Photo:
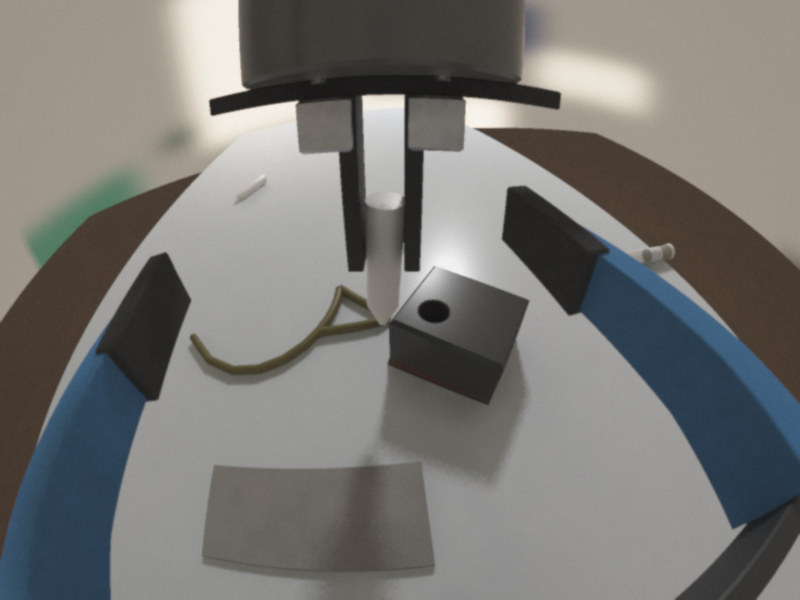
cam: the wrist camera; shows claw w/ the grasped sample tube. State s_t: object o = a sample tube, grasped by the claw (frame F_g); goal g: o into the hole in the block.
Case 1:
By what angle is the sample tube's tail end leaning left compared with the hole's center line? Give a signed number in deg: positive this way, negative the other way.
-2.5
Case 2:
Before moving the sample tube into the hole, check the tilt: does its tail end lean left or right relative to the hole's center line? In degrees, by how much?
2.5° right
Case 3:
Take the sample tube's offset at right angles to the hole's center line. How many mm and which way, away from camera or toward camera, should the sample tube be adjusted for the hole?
8.5 mm away from the camera.
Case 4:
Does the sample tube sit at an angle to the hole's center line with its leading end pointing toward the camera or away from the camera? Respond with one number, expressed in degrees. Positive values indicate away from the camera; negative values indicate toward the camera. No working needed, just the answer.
+0.1
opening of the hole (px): (434, 310)
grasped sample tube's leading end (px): (382, 322)
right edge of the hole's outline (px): (449, 311)
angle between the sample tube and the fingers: 8.9°
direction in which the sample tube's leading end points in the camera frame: [-0.05, 0.71, 0.70]
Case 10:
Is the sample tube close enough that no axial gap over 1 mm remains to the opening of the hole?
yes
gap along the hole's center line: 0.2 mm
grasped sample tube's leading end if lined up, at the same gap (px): (434, 310)
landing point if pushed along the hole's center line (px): (382, 322)
